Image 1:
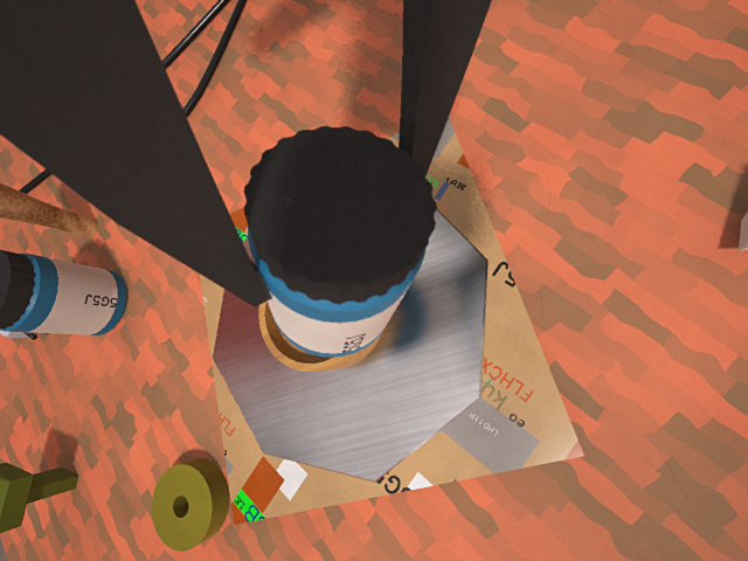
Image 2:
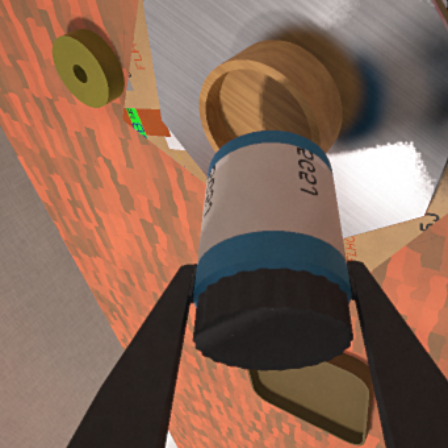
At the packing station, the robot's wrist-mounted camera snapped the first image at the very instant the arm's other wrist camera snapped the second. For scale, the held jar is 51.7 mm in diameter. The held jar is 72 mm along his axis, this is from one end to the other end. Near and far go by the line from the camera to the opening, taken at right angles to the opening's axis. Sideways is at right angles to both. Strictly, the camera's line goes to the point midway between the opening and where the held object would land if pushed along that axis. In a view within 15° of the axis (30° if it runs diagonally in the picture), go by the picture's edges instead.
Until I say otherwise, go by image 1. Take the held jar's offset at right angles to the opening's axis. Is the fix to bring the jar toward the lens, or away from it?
Away from the lens, 16.9 mm.
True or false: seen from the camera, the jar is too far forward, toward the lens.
True
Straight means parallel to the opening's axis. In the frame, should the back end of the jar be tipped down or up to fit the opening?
down
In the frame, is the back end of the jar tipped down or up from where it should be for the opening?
up
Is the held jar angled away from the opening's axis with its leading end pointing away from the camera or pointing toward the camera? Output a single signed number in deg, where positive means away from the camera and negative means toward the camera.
24
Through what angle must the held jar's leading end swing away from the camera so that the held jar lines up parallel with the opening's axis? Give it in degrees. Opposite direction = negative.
-24
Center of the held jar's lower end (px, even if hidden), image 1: (332, 298)
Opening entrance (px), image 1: (311, 307)
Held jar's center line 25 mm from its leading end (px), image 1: (335, 274)
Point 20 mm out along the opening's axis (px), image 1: (288, 302)
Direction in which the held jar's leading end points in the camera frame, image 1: [-0.14, 0.40, 0.90]
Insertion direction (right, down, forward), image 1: [0.34, 0.18, 0.92]
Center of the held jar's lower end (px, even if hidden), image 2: (270, 176)
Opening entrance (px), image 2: (255, 130)
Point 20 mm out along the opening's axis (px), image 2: (230, 152)
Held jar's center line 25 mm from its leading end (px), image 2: (271, 222)
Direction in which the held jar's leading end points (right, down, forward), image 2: [-0.02, -0.77, 0.63]
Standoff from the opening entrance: 13.4 mm
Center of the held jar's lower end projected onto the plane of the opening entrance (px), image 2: (284, 159)
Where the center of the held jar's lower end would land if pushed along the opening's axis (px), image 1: (345, 302)
